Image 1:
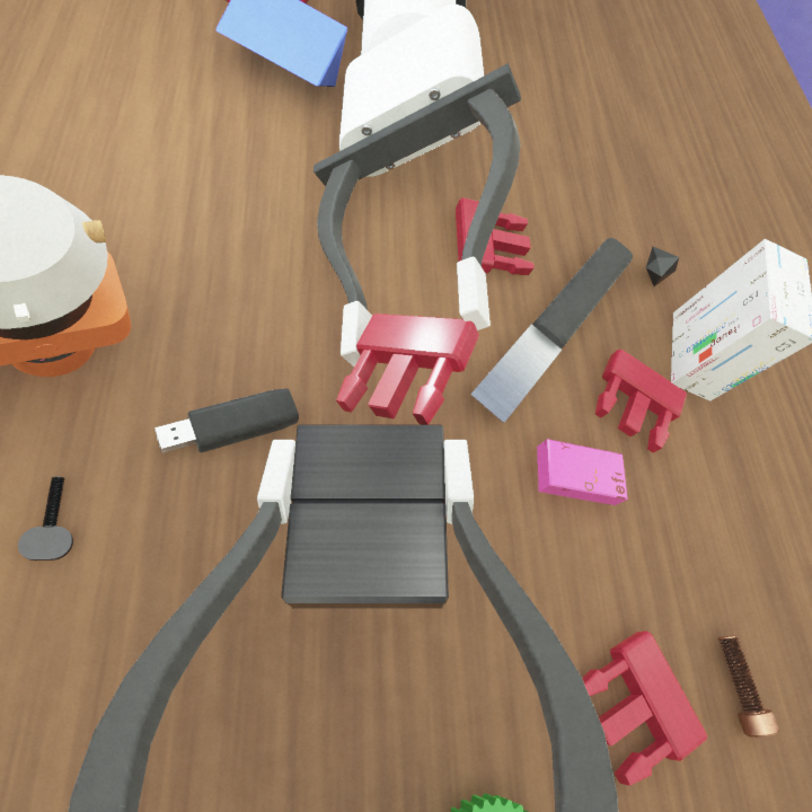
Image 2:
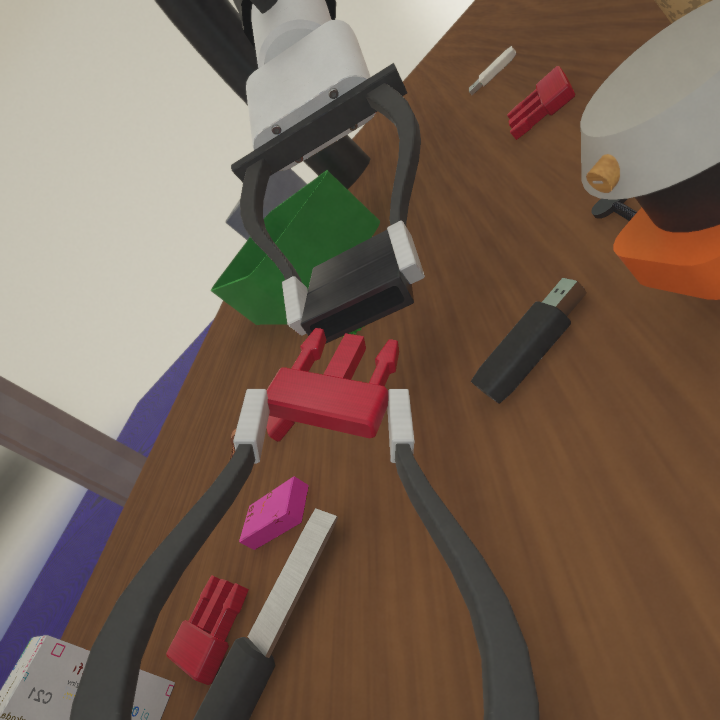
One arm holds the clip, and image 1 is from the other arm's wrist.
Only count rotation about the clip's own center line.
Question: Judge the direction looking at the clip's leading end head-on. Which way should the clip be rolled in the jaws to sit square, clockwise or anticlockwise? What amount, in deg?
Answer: 9° anticlockwise
